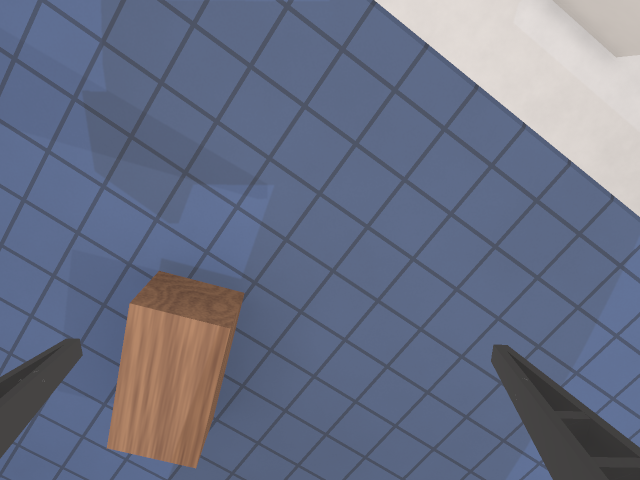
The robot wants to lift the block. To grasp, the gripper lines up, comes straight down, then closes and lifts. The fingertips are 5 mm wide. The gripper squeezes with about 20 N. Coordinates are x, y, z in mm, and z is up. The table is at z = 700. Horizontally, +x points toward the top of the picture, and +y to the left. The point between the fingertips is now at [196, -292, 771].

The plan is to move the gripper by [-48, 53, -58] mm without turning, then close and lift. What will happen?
It's held firmly, and lifts cleanly.

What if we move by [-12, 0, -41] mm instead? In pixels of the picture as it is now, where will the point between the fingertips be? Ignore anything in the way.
[296, 314]

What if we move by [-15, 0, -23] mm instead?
[291, 350]

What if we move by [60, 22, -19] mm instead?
[201, 108]

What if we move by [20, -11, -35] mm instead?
[327, 235]

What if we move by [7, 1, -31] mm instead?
[289, 276]

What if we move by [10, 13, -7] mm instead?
[239, 302]

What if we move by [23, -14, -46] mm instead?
[335, 217]
